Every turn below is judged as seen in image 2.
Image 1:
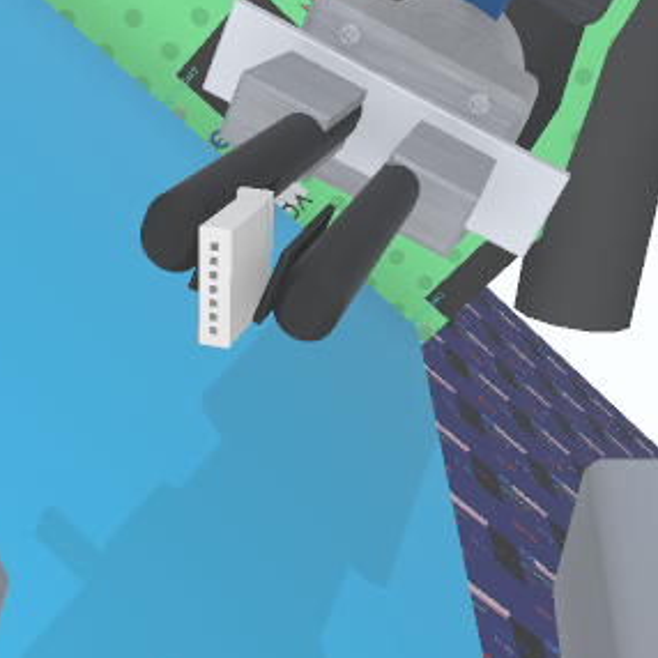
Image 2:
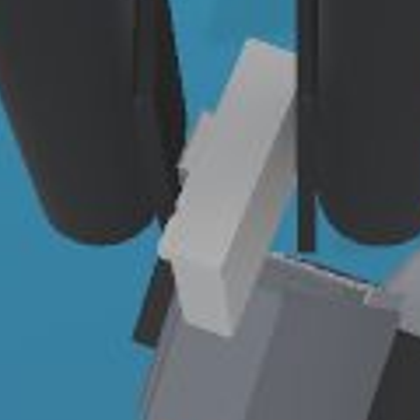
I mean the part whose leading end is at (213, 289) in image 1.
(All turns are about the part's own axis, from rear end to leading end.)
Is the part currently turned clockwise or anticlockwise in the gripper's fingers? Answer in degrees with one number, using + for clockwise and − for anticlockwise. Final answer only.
20.6
